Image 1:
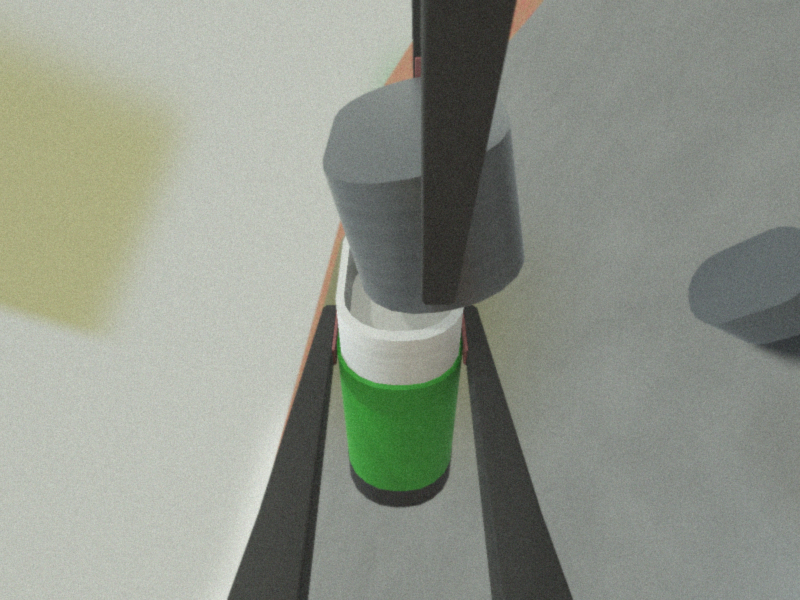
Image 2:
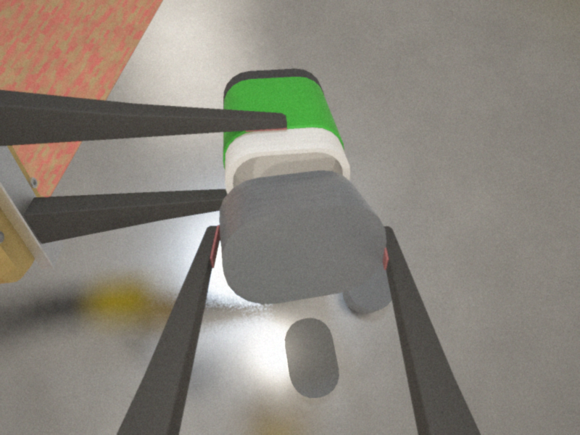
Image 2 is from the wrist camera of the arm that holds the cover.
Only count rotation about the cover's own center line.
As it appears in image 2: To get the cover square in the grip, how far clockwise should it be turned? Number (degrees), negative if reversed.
2
